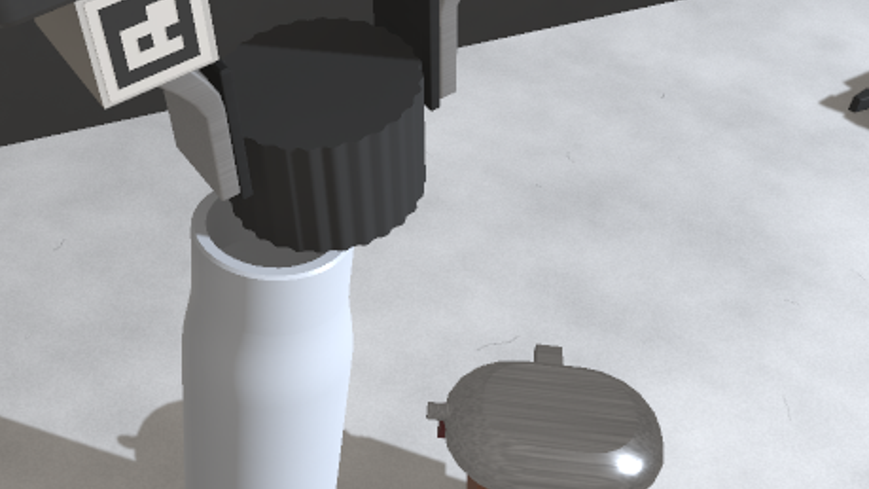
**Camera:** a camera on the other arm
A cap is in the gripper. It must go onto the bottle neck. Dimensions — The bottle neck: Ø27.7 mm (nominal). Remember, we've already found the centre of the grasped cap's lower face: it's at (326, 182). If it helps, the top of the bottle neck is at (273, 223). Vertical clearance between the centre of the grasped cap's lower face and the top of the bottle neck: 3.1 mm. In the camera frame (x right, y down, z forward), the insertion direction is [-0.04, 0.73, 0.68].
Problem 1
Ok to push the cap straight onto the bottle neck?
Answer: No. Swing the cap's top 8.4° right and 5.3° farther from the camera, pivoting on its lower end. Shift the cap 8.5 mm left and 8.1 mm closer to the camera. Then push it straight on.

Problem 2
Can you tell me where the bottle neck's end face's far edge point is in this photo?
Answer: (277, 175)

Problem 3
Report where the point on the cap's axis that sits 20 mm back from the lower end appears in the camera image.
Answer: (316, 88)

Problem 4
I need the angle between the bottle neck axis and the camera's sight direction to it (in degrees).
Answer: 51.1°

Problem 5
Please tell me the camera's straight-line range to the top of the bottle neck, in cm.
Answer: 19.4 cm

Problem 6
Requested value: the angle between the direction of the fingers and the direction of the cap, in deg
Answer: 0.0°

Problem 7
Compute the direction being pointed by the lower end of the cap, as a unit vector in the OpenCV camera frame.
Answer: [0.11, 0.67, 0.74]

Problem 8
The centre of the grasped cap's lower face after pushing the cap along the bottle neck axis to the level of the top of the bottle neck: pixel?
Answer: (325, 197)

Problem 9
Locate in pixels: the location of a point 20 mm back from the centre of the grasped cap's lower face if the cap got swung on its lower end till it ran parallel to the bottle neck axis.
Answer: (335, 81)
